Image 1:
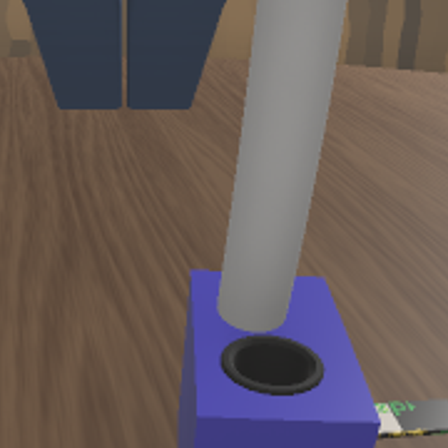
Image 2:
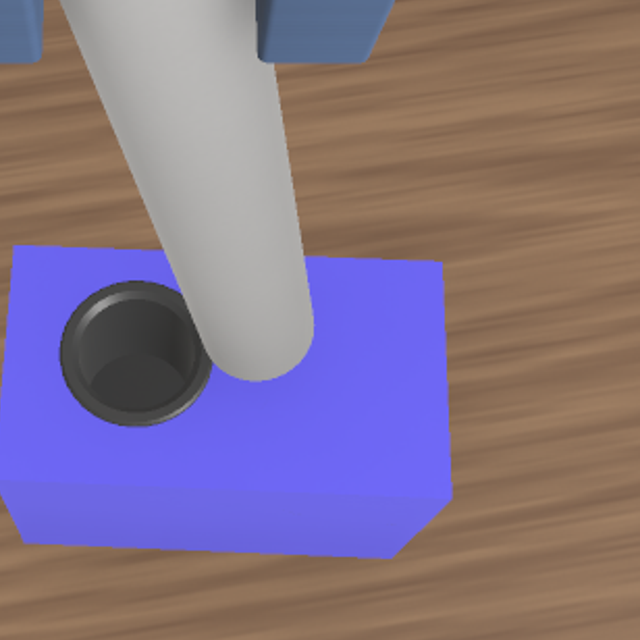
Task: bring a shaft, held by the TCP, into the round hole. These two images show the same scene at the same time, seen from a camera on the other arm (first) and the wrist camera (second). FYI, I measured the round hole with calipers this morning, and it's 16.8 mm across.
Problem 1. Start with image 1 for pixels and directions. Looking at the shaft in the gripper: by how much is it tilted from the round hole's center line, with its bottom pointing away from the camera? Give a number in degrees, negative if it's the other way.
10
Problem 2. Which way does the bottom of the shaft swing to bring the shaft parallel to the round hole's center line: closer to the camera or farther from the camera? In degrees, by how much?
10 degrees closer
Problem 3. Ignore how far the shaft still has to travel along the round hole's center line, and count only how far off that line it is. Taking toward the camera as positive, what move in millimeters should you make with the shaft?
16.3 mm
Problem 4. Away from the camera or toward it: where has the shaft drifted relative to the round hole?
Away from it
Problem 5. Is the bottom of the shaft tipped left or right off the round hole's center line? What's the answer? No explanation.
left
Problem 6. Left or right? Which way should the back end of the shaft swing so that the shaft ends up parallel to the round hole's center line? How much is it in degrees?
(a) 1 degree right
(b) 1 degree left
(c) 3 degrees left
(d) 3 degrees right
c
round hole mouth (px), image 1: (272, 360)
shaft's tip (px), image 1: (251, 309)
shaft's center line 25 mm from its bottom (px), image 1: (268, 215)
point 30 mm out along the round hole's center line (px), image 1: (292, 228)
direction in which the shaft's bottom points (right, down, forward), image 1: [-0.04, 0.81, 0.59]
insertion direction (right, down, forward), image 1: [-0.03, 0.90, 0.44]
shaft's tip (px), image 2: (257, 327)
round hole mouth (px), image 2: (136, 350)
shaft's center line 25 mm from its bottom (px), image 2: (237, 258)
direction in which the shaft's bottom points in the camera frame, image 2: [0.18, 0.33, 0.93]
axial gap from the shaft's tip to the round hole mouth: 2.8 mm
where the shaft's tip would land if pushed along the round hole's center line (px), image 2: (255, 334)
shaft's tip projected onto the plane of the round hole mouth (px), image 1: (250, 320)
